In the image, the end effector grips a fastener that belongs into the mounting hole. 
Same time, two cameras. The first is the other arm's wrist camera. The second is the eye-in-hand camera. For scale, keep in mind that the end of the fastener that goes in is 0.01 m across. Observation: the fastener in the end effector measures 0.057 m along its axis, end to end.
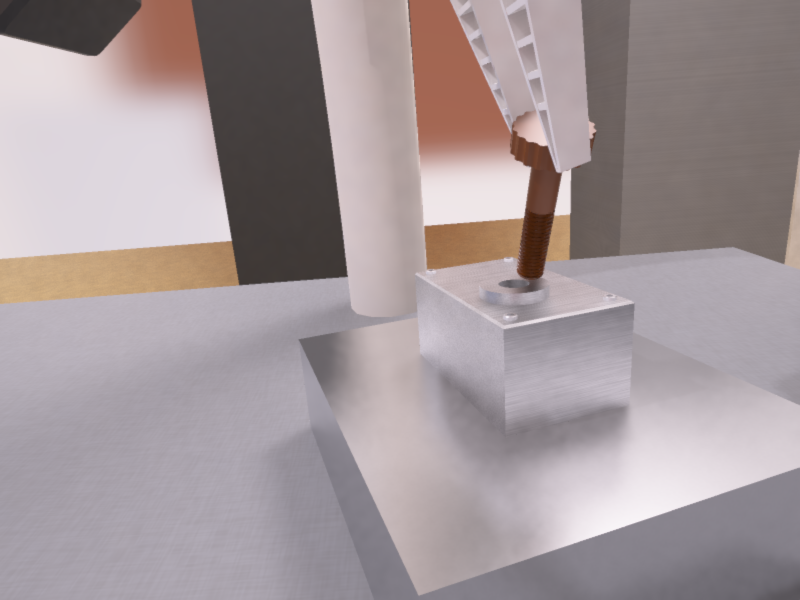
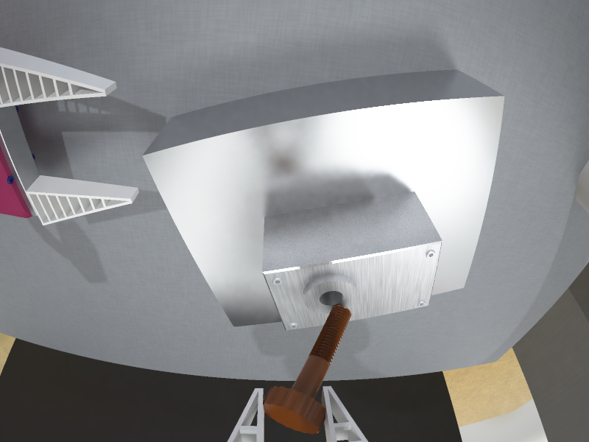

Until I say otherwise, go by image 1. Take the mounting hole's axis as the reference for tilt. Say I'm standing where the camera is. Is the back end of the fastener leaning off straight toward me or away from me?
Toward
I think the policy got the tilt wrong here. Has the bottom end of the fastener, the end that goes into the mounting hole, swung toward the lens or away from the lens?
away
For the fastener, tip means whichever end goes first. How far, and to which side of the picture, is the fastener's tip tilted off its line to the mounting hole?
7° to the left
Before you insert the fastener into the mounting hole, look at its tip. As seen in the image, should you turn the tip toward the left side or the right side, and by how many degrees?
The right side, 7 degrees
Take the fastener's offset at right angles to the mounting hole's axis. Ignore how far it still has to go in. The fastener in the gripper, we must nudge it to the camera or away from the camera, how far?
To the camera, 7.8 mm.
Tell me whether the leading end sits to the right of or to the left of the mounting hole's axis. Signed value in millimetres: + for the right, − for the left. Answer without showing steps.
5.7
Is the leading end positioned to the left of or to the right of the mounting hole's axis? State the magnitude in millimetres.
right, 5.7 mm
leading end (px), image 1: (529, 271)
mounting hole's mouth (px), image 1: (513, 283)
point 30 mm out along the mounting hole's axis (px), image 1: (512, 198)
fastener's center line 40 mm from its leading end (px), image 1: (545, 176)
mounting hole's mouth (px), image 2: (331, 298)
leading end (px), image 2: (341, 311)
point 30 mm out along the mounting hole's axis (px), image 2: (340, 358)
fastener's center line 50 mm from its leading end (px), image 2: (297, 404)
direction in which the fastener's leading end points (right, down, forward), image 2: [0.42, -0.54, 0.73]
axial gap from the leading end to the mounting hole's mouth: 2.2 mm
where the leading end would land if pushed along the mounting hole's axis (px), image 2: (341, 307)
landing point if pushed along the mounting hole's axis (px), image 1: (529, 277)
